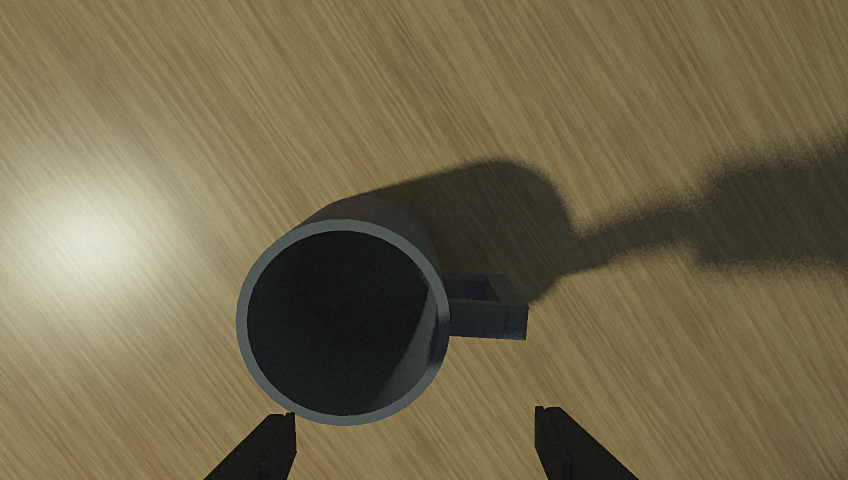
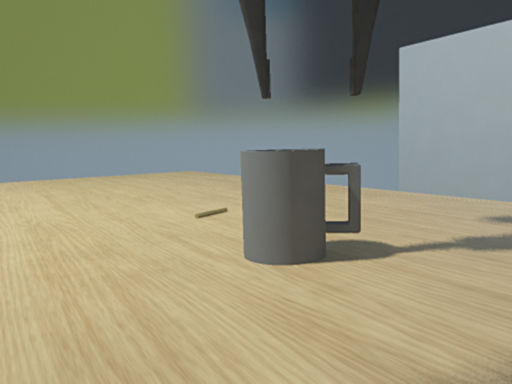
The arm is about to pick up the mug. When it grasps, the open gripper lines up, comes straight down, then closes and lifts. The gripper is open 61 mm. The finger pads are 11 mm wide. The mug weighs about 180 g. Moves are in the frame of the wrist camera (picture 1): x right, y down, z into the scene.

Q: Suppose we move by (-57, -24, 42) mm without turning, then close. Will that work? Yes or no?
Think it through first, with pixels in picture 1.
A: Open fingertips: (148, 315) and (336, 311)
Their height above the table: 80 mm
Way in: clear.
The fingers overlap it by 7 mm from their tips.
Width at the pads: 4 mm
Once gripped, the pads press on it about 5° from head-on.
Weight: about 180 g
Center of mass: (373, 290), 38 mm horizontally from the middle of where it's gripped
The pads can hold that.
Answer: Yes
